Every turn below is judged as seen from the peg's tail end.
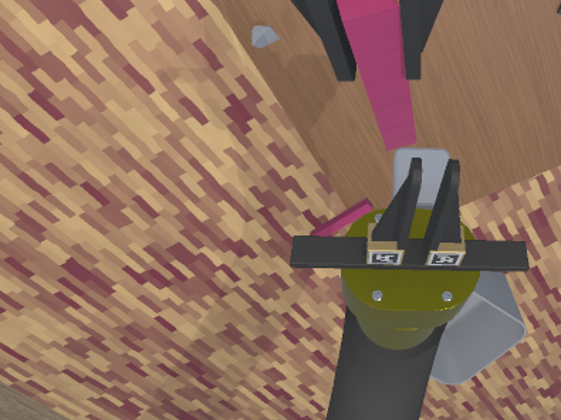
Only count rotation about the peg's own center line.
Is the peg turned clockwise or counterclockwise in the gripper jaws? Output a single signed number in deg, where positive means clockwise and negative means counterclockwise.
-15
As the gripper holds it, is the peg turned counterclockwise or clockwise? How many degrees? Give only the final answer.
counterclockwise, 15 degrees
